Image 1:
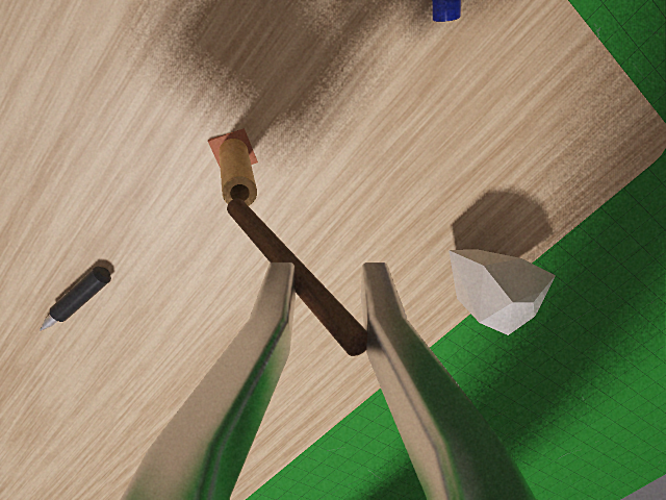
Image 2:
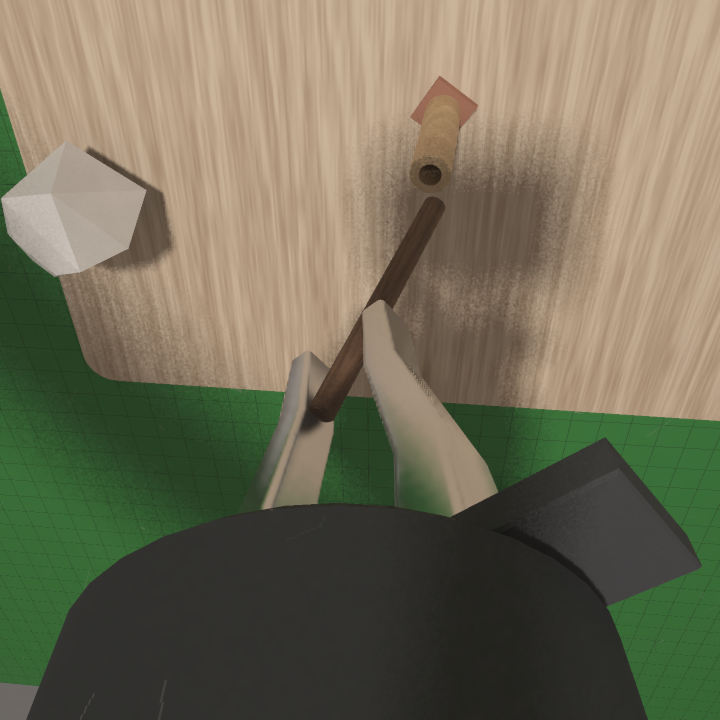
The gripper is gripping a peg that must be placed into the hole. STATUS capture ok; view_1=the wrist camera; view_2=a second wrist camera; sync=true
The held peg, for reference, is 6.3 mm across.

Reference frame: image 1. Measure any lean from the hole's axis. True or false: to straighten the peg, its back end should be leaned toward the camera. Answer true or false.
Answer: true
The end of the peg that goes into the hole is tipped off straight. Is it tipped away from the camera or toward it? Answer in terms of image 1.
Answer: toward
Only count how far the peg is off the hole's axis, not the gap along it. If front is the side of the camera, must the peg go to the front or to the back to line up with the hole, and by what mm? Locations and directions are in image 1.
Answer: To the back, 2 mm.
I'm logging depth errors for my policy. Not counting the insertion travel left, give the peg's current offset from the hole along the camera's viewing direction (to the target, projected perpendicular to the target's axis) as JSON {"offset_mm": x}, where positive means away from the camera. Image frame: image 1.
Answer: {"offset_mm": -2}
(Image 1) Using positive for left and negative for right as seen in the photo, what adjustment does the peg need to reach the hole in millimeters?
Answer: -2 mm
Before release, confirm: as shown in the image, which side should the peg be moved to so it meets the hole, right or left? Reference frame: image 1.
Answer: Right
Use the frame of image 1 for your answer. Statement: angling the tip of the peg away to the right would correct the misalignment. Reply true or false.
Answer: true
